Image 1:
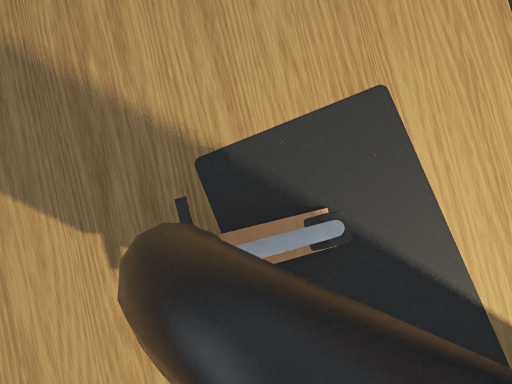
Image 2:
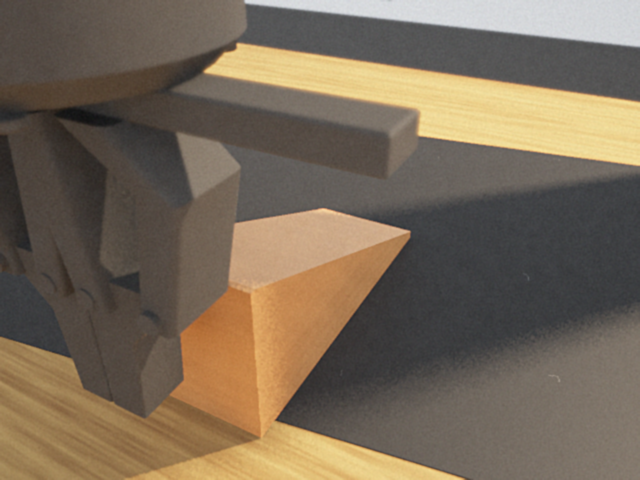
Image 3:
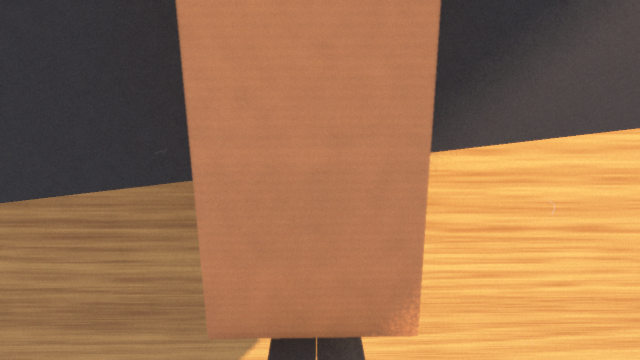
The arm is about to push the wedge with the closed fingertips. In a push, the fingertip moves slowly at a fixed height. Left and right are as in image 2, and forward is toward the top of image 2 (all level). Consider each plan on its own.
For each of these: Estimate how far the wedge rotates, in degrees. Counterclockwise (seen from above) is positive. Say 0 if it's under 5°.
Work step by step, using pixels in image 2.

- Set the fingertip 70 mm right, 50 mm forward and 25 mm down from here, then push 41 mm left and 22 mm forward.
Center of mass: (273, 286)
Path: (398, 324) to (279, 284)
Looking along the push, its line passes 15 mm right of the center of mass.
Pushing on the right turns it counterclockwise.
Answer: 41

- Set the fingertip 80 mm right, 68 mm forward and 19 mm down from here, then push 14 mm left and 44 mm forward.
Center of mass: (273, 286)
Path: (422, 278) to (371, 215)
Looking along the push, its line passes 53 mm right of the center of mass.
Pushing on the right turns it counterclockwise.
Answer: 17
